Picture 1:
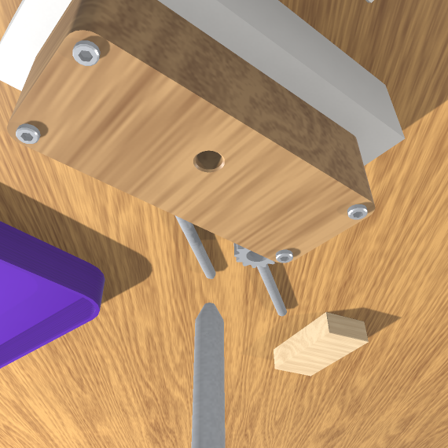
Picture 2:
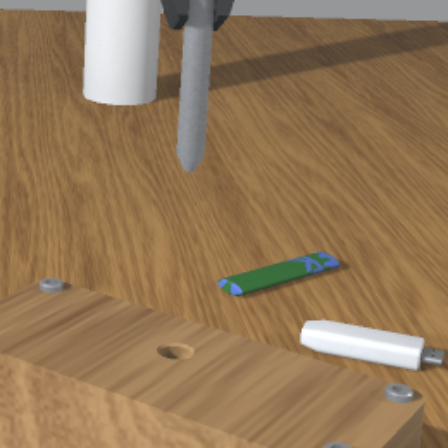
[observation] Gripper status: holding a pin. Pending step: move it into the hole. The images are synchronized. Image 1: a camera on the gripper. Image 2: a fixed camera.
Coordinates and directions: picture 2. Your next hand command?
It's lined up and straight, so push it straight in.
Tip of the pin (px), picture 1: (209, 305)
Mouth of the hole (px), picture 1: (209, 161)
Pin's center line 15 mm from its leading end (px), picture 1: (208, 374)
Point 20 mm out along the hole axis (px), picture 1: (208, 219)
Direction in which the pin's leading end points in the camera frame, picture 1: [0.01, -0.73, 0.68]
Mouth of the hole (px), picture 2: (175, 351)
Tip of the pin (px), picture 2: (189, 170)
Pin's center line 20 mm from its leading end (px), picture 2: (194, 82)
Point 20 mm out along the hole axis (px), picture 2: (180, 270)
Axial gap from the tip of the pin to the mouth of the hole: 43.7 mm
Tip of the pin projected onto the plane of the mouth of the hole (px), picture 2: (177, 350)
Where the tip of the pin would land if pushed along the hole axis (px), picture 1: (210, 161)

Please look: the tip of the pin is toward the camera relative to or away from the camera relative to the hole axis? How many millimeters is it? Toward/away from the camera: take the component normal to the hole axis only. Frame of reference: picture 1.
0.3 mm toward
